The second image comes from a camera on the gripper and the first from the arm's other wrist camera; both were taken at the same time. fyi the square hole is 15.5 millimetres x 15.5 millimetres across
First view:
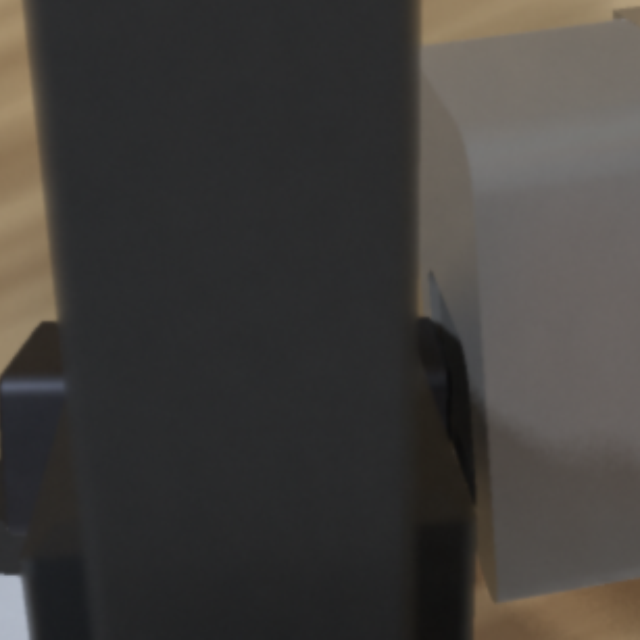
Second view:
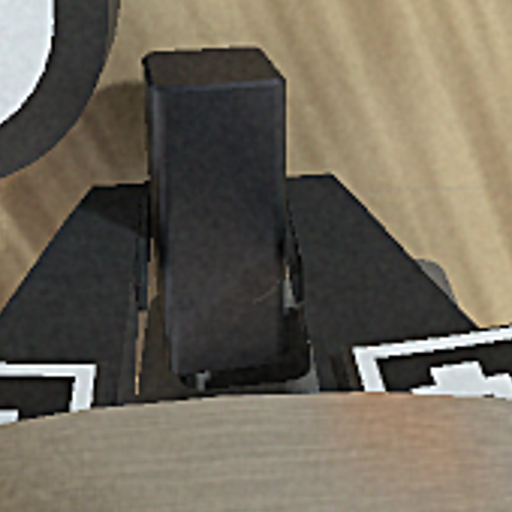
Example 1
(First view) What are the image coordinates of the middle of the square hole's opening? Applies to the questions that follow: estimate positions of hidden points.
(451, 383)
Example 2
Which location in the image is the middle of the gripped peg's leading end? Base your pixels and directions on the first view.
(440, 415)
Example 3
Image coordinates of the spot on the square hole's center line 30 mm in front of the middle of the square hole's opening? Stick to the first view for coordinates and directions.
(122, 436)
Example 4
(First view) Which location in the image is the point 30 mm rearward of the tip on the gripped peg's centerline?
(112, 420)
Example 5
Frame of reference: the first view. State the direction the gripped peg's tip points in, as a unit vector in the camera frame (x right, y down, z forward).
[1.00, 0.00, 0.05]
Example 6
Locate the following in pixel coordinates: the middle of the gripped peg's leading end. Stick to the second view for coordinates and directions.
(219, 338)
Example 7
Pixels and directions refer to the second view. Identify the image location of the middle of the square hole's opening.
(244, 342)
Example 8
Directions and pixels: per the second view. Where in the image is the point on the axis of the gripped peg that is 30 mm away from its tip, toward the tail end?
(211, 130)
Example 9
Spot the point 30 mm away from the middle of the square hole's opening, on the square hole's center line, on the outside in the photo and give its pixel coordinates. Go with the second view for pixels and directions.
(210, 146)
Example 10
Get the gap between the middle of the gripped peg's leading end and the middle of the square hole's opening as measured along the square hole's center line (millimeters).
1.3 mm
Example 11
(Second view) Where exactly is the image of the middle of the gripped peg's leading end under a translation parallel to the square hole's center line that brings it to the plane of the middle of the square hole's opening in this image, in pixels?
(221, 345)
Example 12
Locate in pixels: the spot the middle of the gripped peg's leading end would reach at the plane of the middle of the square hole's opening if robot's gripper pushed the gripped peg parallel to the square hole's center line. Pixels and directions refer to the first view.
(453, 412)
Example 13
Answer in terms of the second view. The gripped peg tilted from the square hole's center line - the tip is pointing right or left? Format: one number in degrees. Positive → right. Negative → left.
-7
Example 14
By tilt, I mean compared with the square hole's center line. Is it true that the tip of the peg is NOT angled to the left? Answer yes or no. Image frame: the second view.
no
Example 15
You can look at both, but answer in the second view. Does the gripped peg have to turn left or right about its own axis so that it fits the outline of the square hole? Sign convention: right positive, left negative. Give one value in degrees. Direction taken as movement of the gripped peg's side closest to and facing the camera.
-11
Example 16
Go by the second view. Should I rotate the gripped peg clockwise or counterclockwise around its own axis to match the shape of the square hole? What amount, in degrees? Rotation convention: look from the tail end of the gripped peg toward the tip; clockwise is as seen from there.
clockwise, 11°
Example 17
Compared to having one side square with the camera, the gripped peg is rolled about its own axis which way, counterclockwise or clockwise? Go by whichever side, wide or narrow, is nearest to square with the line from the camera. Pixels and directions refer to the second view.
counterclockwise
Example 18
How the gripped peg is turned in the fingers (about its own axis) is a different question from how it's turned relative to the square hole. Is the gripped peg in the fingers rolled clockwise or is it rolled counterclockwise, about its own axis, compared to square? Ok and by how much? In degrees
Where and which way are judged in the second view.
counterclockwise, 7°
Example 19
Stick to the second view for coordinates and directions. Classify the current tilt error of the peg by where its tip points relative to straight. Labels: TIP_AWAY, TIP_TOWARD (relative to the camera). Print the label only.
TIP_TOWARD
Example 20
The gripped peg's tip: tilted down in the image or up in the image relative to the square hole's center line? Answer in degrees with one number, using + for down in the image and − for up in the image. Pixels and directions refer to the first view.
8
